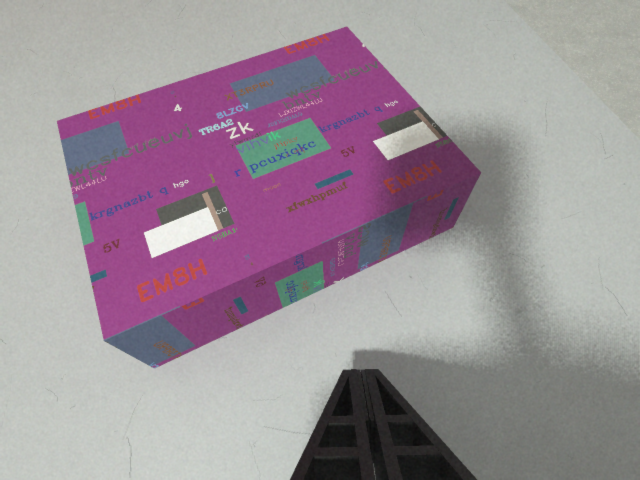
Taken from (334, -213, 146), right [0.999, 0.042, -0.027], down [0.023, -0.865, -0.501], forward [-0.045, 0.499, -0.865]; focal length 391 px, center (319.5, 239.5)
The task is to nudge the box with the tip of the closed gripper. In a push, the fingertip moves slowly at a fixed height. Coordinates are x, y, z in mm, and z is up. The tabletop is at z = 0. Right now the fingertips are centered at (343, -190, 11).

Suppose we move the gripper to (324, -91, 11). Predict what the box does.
It slides, and turns counterclockwise by about 30° (seen from above).
